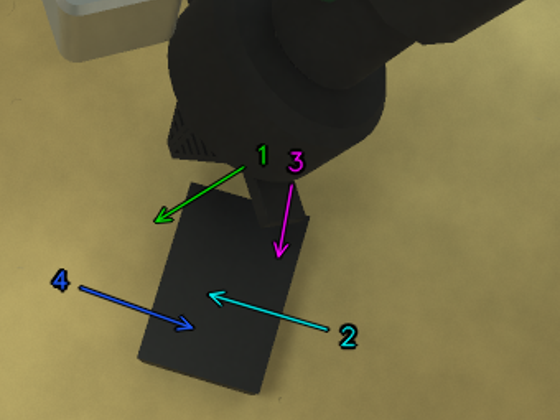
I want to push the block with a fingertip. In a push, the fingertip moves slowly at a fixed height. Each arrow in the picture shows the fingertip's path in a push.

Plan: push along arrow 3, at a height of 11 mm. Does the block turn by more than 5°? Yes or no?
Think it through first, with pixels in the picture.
The push goes from [291, 184] to [278, 256].
In the picture, it goes mostly down.
The center of mass is at [222, 293].
The push's line passes right of the center of mass.
Pushing down, right of the center of mass, turns it clockwise.
Answer: Yes
